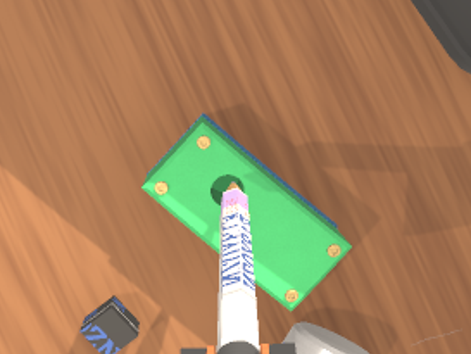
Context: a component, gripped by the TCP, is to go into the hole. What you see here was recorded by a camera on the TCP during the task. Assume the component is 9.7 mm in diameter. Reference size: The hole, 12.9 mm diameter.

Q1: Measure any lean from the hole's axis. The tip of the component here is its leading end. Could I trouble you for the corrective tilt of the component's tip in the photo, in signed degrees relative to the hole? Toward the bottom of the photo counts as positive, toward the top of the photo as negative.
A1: +10°
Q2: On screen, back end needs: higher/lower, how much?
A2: Higher, 10°
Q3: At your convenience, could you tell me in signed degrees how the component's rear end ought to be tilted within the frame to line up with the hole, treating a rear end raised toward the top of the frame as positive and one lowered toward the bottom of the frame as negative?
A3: +10°
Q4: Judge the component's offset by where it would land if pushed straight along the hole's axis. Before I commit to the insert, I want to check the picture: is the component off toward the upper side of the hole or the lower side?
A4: It's off toward the upper side in the picture.
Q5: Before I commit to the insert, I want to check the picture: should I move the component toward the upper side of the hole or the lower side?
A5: Move it toward the lower side in the picture.
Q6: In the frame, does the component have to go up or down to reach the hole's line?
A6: It has to go down in the frame.
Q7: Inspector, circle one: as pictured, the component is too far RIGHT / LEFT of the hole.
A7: Right
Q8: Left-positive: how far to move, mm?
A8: 2 mm
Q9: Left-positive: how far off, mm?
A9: -2 mm
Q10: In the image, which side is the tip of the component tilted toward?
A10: Right
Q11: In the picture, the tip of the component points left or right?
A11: right
